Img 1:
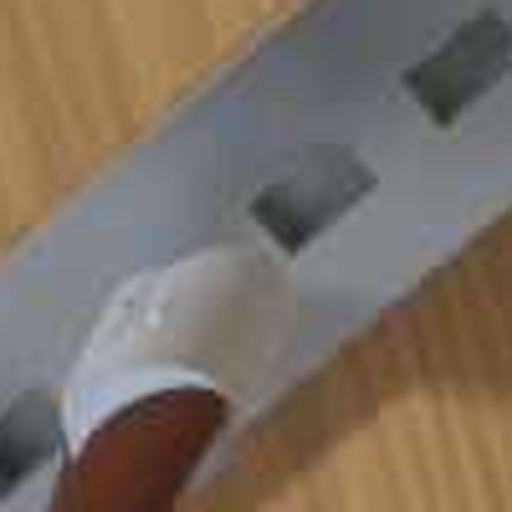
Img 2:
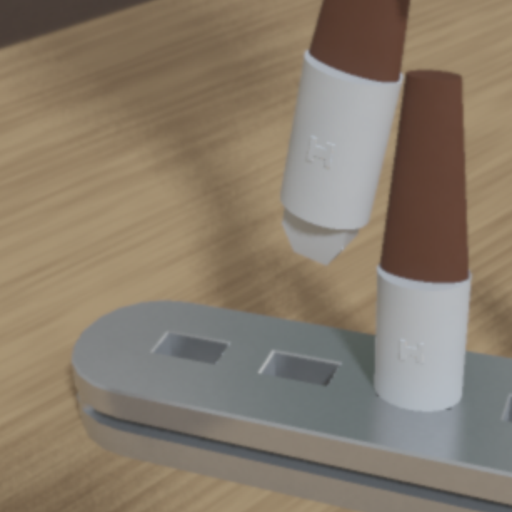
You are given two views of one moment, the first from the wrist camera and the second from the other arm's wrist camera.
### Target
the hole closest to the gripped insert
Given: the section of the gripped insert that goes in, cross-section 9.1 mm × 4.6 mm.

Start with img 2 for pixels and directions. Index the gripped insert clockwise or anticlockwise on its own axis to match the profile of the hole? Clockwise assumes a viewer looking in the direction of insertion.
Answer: anticlockwise

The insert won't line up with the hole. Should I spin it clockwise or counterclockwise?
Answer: Spin it 9° counterclockwise.

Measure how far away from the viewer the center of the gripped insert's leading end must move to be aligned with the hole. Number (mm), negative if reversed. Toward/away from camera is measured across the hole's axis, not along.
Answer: 3.5

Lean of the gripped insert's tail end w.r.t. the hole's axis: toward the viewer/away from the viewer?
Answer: toward

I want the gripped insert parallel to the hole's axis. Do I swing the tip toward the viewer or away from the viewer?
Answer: toward

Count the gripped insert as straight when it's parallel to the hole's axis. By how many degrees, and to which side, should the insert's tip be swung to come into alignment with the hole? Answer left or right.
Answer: 11 degrees, right
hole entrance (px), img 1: (313, 196)
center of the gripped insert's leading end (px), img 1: (242, 269)
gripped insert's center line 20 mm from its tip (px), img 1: (178, 387)
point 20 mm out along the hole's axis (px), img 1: (296, 261)
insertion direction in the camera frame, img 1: [0.00, -0.19, 0.98]
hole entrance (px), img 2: (300, 367)
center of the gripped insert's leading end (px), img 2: (314, 254)
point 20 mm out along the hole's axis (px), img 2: (297, 249)
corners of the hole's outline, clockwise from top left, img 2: (274, 350), (339, 363), (327, 385), (260, 372)
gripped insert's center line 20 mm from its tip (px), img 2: (342, 118)
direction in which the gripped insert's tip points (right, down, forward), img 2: [-0.13, 0.79, 0.60]
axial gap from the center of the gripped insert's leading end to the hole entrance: 21.1 mm
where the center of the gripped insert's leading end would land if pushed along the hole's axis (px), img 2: (316, 381)
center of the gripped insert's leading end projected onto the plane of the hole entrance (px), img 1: (265, 200)

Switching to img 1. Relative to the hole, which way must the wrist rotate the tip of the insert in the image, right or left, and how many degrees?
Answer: Left, 5 degrees

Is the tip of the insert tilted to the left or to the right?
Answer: The tip is tilted to the right.
